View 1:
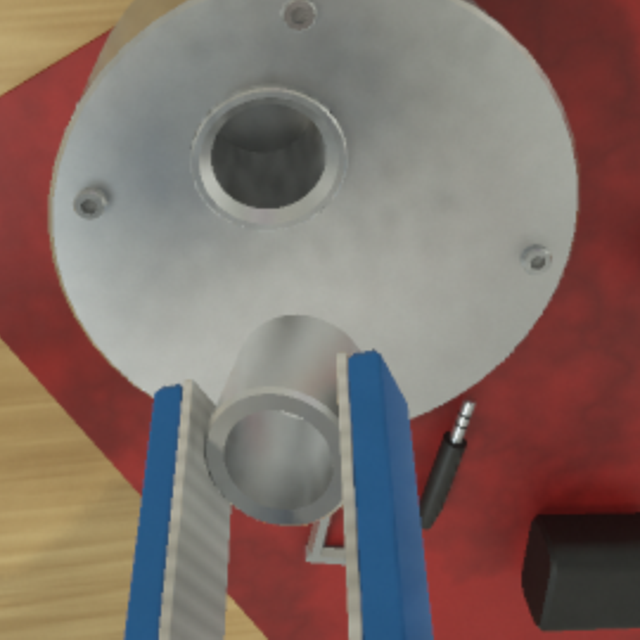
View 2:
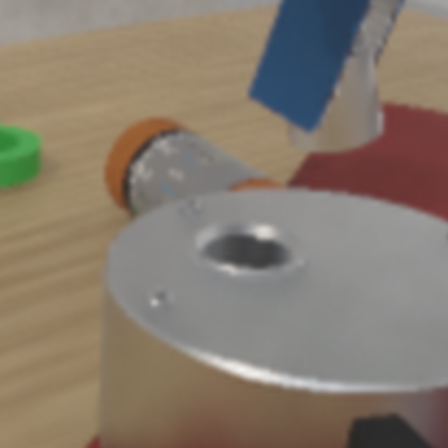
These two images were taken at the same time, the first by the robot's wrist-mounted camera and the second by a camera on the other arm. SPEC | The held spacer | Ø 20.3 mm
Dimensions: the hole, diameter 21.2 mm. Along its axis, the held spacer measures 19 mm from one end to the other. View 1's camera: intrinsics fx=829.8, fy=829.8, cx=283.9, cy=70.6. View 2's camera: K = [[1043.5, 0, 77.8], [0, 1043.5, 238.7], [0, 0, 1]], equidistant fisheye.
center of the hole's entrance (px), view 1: (269, 162)
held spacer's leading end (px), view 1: (302, 376)
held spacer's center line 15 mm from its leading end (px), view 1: (284, 438)
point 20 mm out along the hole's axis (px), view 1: (276, 217)
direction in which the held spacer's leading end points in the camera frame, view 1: [0.18, -0.20, 0.96]
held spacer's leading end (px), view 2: (336, 132)
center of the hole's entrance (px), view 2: (248, 245)
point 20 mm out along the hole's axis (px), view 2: (256, 164)
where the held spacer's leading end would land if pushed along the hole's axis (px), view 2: (319, 273)
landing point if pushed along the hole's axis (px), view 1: (286, 257)

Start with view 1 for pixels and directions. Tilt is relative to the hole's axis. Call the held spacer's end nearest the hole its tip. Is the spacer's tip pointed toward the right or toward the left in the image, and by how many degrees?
Toward the right, 13°

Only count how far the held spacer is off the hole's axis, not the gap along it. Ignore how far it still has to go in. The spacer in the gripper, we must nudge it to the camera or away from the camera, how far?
To the camera, 20.0 mm.

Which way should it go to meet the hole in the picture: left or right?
Left

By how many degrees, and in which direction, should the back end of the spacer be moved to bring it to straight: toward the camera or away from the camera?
9°, away from the camera

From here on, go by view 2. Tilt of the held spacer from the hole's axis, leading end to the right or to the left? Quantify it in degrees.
right, 15 deg

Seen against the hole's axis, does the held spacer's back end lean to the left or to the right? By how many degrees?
left, 15 deg

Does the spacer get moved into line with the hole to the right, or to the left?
left

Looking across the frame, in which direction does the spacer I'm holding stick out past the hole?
To the right.
